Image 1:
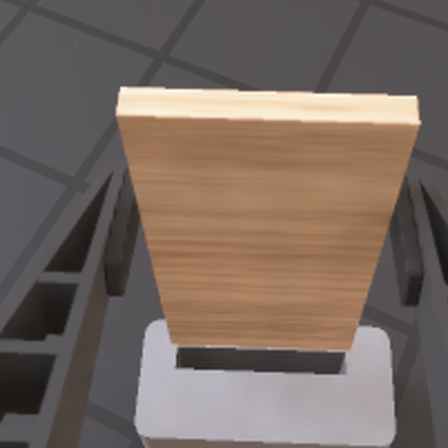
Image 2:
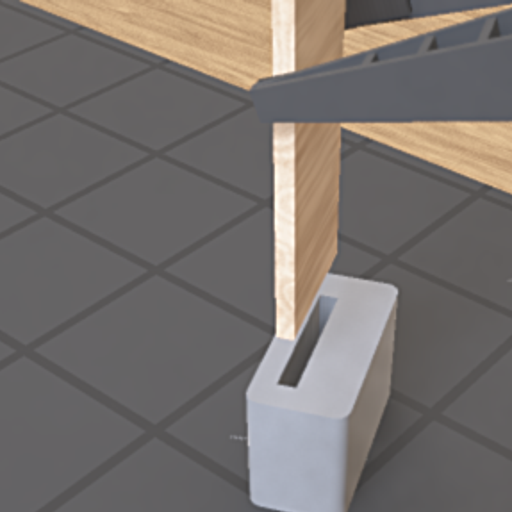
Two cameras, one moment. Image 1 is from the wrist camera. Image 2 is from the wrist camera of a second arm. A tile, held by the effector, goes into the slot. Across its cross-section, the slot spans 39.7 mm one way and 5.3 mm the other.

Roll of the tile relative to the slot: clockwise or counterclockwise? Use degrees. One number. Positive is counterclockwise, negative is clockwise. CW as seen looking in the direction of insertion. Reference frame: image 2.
0
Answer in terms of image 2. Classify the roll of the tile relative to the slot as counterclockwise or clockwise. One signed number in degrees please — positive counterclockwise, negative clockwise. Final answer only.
0
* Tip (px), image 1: (260, 338)
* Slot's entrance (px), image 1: (260, 360)
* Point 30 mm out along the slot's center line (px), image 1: (262, 313)
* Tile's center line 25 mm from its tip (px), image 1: (262, 294)
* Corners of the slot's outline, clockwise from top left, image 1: (177, 346), (345, 352), (346, 375), (175, 368)
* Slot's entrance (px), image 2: (308, 339)
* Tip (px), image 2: (308, 293)
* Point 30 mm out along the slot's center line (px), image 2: (310, 241)
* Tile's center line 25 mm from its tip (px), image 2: (309, 207)
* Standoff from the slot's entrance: 0.0146 m
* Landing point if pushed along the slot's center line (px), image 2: (307, 339)
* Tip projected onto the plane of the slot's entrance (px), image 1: (260, 359)
